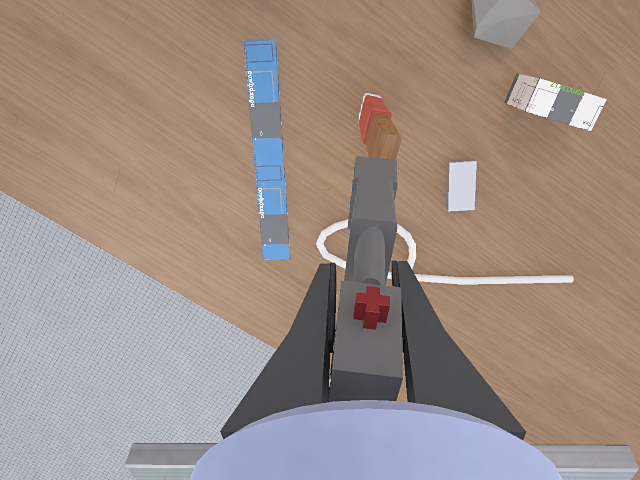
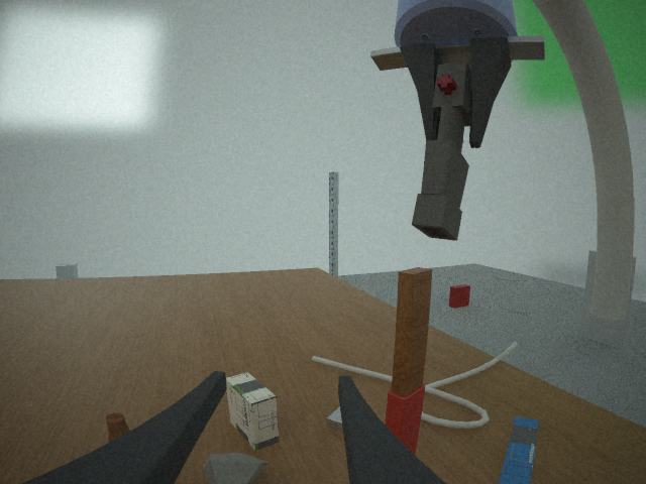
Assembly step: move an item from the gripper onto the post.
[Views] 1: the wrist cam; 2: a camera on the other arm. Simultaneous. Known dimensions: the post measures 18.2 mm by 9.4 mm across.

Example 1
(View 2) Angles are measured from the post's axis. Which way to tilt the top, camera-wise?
Toward the camera.

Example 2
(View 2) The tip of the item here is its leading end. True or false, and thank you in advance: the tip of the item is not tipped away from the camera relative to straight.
True
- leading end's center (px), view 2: [435, 233]
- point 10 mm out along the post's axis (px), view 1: [388, 160]
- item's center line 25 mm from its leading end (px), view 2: [443, 187]
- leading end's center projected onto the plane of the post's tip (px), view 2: [433, 269]
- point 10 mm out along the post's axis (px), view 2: [416, 251]

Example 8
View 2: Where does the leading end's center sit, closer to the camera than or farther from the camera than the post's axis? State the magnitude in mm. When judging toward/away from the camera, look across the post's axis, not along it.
5 mm farther

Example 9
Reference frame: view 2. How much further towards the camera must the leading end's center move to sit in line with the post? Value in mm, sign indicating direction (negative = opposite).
5
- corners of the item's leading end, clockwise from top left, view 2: [410, 224], [442, 227], [457, 241], [429, 237]

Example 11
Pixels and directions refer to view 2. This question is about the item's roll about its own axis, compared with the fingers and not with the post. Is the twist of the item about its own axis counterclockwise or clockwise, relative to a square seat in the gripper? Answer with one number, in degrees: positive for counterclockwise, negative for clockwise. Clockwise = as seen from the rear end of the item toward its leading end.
-8

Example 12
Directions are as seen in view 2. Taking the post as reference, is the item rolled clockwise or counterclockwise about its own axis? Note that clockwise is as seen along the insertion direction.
counterclockwise

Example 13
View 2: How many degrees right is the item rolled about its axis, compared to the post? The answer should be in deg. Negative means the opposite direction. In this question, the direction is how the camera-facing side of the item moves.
8
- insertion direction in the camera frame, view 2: [0.00, 0.99, 0.10]
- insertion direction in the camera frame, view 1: [0.04, -0.39, 0.92]

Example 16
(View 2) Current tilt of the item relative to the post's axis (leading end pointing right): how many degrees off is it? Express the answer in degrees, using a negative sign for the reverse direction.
-10
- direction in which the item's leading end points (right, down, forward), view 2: [-0.24, 0.96, -0.12]
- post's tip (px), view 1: [386, 154]
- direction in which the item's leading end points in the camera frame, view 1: [0.11, -0.66, 0.75]

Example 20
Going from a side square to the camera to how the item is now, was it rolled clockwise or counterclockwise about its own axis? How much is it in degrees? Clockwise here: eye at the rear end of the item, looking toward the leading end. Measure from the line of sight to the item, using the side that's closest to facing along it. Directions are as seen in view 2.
23° clockwise
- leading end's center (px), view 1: [372, 183]
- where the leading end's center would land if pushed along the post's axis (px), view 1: [370, 172]
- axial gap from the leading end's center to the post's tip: 19 mm
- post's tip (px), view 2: [415, 270]
